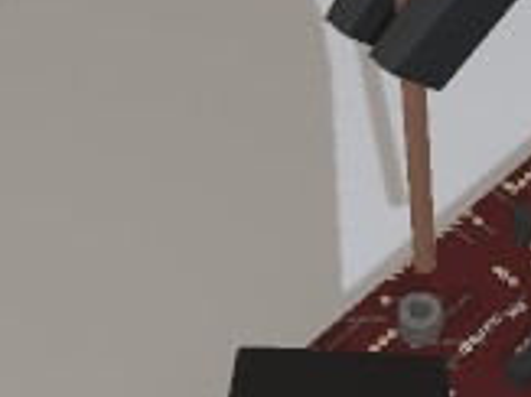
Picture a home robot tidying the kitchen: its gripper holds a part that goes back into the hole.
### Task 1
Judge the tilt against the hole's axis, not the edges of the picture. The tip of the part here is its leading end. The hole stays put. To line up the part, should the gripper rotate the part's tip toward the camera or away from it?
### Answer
Rotate the tip 3° away from the camera.

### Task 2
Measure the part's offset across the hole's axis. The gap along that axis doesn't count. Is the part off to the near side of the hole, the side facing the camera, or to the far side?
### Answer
near

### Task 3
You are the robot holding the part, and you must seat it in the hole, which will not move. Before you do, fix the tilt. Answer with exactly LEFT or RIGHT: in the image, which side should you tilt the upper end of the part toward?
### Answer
RIGHT

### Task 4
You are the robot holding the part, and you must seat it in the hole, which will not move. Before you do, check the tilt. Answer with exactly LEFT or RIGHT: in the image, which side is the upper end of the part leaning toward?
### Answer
LEFT
